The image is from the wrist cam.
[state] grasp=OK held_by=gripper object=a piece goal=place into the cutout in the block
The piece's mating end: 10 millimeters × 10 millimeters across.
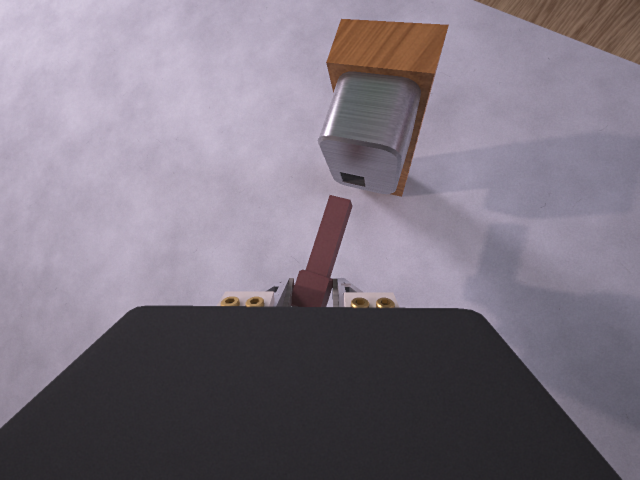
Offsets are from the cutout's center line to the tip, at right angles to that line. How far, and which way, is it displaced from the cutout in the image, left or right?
2 mm left

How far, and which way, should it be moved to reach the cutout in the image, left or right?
2 mm right

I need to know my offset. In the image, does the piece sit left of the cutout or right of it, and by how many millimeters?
Left of it, 2 mm
